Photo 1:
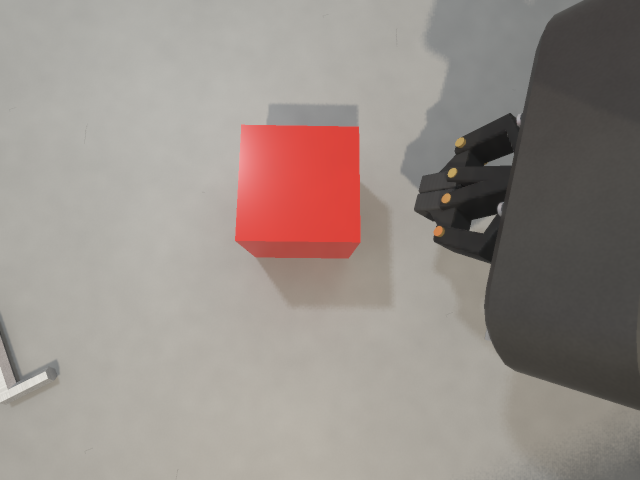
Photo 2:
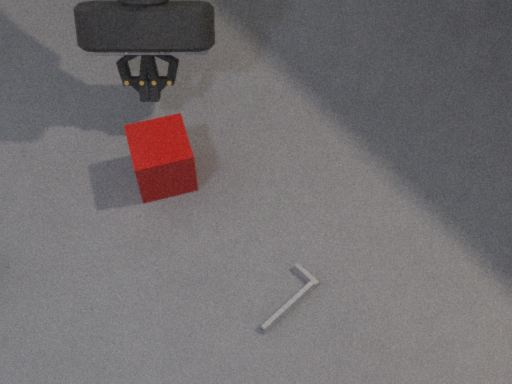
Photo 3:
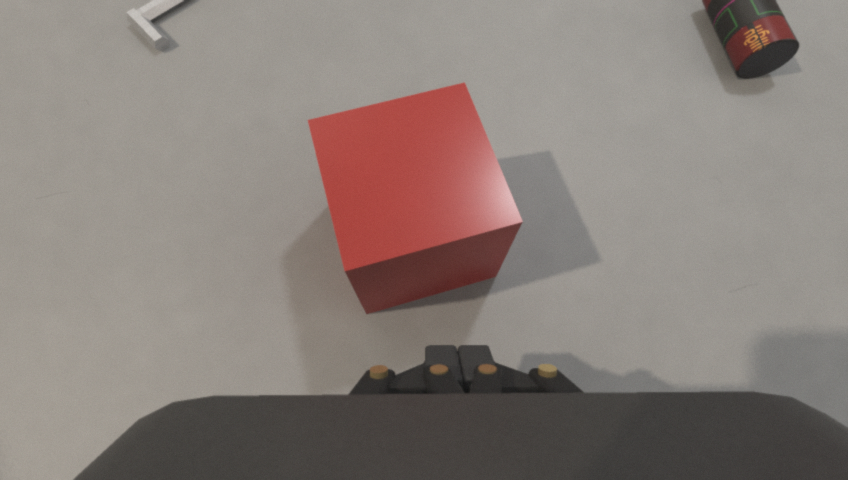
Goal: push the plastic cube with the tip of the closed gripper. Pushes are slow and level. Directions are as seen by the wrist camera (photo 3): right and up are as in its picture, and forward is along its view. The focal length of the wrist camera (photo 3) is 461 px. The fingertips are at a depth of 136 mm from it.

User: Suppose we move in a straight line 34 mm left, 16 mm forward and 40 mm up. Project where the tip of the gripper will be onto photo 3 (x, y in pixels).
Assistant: (351, 232)

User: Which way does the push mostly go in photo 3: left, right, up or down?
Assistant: up

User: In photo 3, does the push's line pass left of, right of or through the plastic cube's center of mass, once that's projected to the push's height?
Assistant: Left of it

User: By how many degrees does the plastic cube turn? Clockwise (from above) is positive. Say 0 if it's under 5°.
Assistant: 29

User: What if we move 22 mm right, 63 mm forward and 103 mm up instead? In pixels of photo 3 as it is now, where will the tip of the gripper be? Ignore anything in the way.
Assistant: (497, 90)

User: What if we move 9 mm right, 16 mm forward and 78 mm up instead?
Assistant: (480, 118)
